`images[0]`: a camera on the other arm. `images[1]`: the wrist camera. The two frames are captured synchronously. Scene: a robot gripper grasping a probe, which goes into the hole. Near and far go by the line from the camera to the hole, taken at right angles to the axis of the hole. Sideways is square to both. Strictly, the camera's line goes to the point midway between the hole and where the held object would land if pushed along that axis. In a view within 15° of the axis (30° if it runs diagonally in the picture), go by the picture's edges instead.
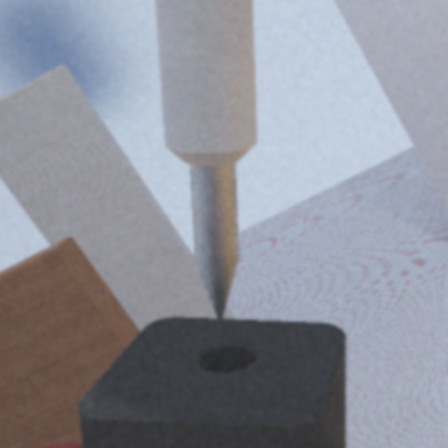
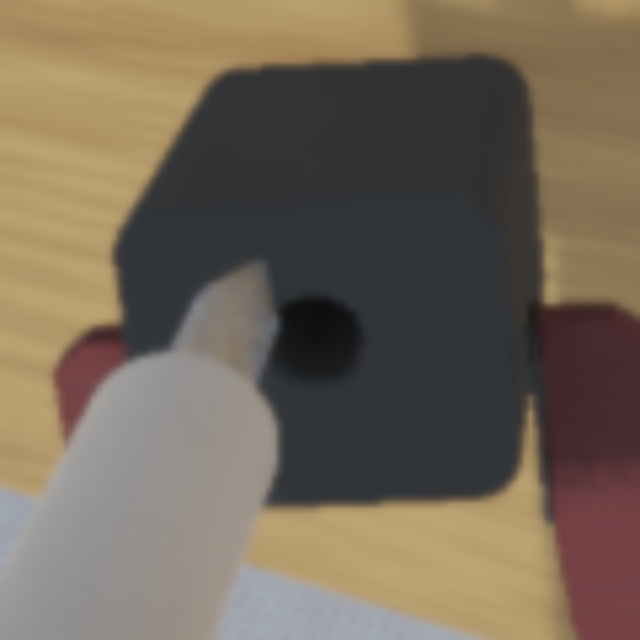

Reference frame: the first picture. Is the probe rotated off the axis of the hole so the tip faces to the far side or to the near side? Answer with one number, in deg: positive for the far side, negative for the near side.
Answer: 0
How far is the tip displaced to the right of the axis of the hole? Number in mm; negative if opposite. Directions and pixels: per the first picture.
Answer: -0.6
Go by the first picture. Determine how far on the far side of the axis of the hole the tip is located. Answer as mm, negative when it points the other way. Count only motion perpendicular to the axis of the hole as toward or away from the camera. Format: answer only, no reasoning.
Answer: 6.9
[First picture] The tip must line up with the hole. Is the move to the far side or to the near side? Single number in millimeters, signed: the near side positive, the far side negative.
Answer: 6.9
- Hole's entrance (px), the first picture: (227, 356)
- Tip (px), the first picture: (220, 317)
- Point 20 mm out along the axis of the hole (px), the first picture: (219, 190)
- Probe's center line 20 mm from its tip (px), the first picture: (212, 160)
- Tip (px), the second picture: (257, 265)
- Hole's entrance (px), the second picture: (315, 341)
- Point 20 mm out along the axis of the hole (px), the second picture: (258, 504)
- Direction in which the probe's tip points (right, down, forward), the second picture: [0.03, -0.30, 0.95]
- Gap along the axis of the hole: 1.7 mm
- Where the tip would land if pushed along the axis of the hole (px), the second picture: (262, 254)
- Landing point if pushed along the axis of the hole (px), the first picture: (220, 329)
